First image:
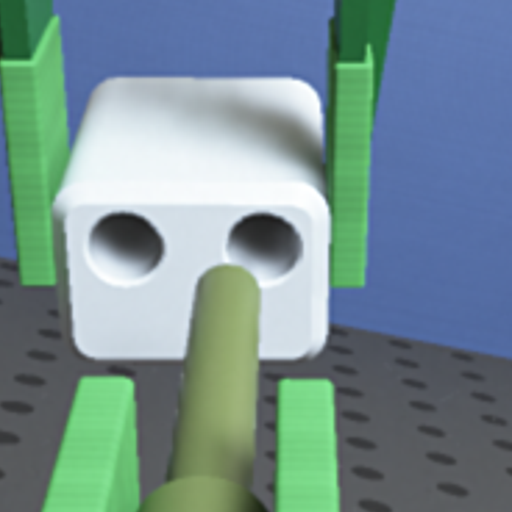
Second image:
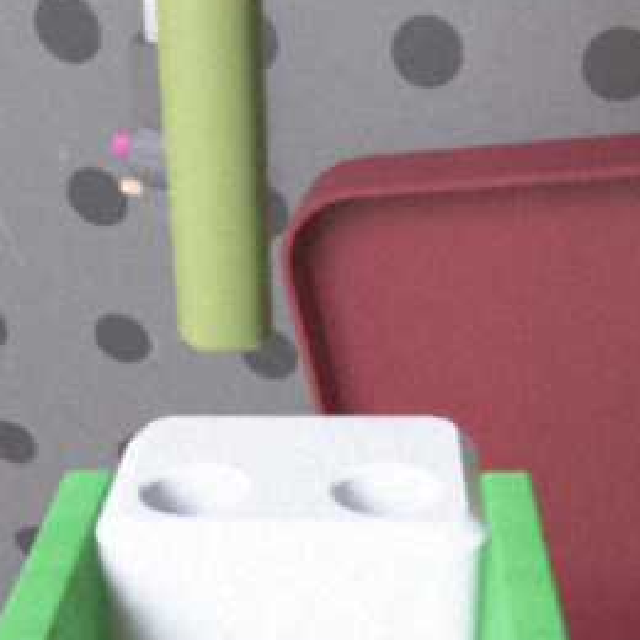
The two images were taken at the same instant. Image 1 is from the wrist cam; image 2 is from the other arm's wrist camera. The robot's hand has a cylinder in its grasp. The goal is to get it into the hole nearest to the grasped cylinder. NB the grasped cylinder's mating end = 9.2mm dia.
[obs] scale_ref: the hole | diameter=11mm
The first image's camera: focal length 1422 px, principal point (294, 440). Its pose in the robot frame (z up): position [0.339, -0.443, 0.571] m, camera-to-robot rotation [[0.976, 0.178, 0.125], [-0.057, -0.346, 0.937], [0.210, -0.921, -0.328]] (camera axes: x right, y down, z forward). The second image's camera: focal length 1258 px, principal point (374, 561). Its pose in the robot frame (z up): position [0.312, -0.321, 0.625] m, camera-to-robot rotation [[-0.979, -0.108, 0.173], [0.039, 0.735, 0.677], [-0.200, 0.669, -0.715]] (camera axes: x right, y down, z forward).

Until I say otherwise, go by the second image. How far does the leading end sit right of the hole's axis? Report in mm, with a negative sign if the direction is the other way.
4.4
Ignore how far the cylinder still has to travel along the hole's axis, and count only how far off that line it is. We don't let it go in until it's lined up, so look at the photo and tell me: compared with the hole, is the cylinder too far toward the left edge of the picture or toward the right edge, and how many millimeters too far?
Toward the right edge, 4.4 mm
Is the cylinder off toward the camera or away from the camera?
toward the camera
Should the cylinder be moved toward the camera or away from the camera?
away from the camera
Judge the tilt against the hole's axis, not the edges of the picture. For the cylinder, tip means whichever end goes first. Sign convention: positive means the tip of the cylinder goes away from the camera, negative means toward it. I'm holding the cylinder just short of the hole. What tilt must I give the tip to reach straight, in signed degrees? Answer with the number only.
-2
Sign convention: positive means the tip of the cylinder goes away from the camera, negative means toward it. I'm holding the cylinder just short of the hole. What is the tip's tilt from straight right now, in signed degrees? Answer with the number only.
2
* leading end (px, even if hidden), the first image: (228, 291)
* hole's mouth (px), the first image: (262, 249)
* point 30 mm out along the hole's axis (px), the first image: (261, 344)
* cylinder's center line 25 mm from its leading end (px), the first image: (219, 374)
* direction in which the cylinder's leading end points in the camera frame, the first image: [0.00, -0.49, 0.87]
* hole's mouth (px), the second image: (194, 489)
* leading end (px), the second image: (227, 339)
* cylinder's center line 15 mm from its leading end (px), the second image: (219, 187)
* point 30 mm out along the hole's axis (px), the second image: (171, 207)
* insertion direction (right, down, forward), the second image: [0.00, 0.86, 0.52]
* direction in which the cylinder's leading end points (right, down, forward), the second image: [-0.02, 0.83, 0.55]
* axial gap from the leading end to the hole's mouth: 17.5 mm
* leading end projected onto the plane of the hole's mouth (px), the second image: (236, 496)
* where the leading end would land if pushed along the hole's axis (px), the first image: (231, 239)
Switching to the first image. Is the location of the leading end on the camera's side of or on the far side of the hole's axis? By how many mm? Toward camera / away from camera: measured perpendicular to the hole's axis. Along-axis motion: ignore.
1.3 mm to the camera's side
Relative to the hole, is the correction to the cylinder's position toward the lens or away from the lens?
Away from the lens
